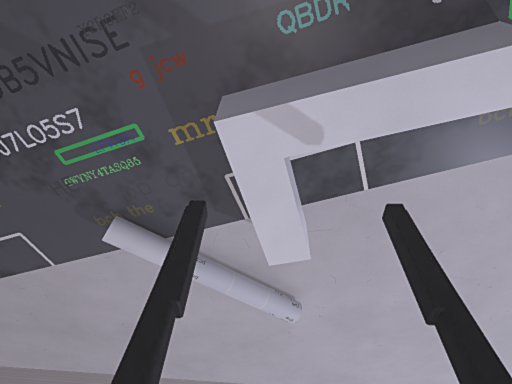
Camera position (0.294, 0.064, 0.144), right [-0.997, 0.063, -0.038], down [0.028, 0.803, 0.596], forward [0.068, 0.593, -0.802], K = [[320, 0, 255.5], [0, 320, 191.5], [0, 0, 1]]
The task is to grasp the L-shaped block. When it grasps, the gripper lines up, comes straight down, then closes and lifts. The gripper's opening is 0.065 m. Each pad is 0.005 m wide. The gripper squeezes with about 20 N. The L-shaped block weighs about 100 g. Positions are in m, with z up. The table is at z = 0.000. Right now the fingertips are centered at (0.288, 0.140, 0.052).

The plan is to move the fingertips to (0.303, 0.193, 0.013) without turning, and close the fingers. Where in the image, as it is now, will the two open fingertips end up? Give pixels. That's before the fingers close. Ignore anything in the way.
(207, 236) and (321, 238)

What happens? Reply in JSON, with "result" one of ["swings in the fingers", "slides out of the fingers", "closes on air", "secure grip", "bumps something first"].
{"result": "secure grip"}

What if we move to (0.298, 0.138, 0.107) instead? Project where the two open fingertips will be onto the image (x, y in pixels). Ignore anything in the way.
(130, 349) and (410, 358)

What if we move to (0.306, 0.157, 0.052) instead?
(172, 241) and (332, 244)

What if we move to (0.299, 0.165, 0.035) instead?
(199, 226) and (340, 229)

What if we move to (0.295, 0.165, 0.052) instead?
(200, 253) and (356, 257)

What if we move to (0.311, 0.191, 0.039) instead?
(183, 269) and (311, 272)

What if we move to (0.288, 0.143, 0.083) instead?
(192, 281) and (411, 286)

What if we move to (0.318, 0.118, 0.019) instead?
(143, 120) and (297, 121)

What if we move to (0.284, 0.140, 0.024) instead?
(227, 167) and (375, 169)
